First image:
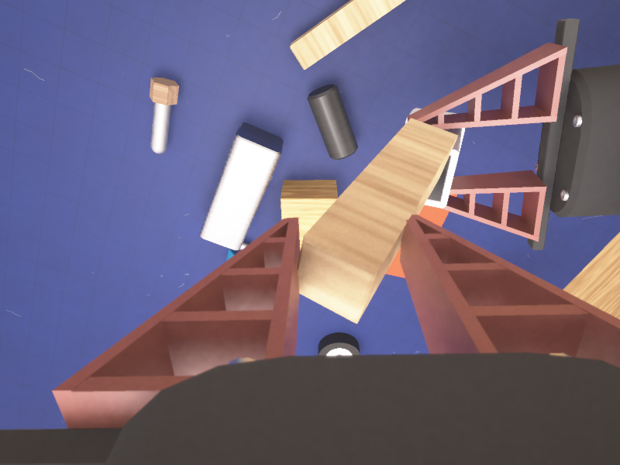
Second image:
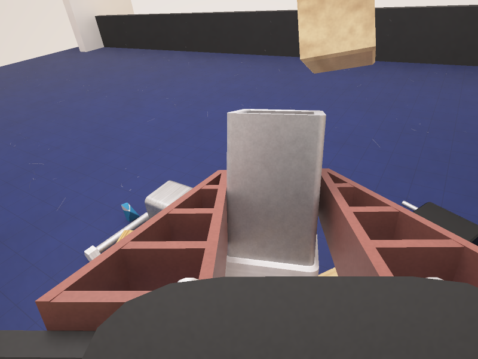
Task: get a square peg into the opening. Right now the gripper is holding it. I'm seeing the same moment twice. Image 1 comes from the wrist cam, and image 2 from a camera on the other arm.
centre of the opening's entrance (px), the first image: (420, 175)
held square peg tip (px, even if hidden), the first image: (426, 147)
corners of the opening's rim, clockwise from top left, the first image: (400, 148), (450, 156), (440, 201), (392, 192)
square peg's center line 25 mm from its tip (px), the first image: (407, 173)
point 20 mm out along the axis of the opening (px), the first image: (414, 191)
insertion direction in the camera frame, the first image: [0.34, -0.44, 0.83]
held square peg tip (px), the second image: (339, 63)
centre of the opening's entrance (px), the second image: (278, 111)
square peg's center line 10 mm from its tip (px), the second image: (338, 27)
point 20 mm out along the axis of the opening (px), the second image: (281, 43)
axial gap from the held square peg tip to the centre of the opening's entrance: 14 mm
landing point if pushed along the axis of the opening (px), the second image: (335, 113)
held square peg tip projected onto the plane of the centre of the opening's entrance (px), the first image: (429, 138)
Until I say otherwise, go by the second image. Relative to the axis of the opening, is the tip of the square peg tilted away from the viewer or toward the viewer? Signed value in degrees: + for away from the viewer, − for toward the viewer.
-8
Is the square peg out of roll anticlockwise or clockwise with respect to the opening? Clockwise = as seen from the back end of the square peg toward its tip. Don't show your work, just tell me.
clockwise
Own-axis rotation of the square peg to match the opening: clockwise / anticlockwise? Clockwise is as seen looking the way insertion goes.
anticlockwise
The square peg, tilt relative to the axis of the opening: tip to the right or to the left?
right
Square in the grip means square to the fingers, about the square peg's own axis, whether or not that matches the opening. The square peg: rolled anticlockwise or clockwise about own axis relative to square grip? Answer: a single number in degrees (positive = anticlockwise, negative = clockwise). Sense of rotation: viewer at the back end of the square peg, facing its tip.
-13
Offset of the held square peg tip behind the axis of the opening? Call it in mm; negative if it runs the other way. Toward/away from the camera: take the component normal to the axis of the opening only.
-1
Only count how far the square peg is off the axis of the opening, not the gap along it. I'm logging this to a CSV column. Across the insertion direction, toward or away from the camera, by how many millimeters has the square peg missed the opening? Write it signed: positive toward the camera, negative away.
1
